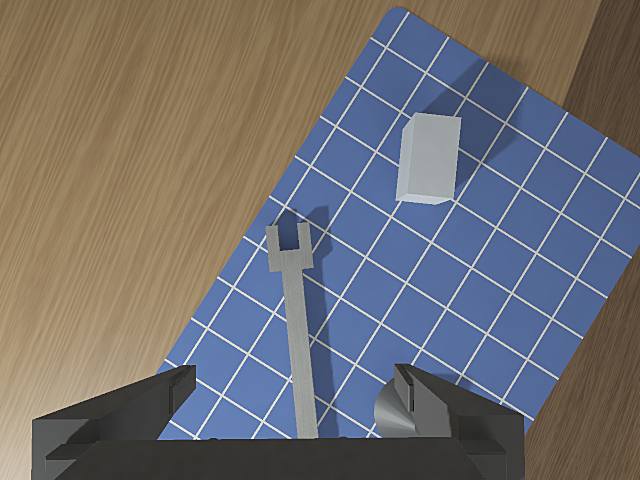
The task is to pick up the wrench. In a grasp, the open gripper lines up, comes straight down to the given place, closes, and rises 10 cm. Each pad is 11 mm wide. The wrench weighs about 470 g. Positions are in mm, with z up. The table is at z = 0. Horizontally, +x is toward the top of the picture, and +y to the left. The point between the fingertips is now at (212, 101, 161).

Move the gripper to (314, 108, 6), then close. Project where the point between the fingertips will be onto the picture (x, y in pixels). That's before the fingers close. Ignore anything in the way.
(299, 206)

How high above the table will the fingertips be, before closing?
6 mm

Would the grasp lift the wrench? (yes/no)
no
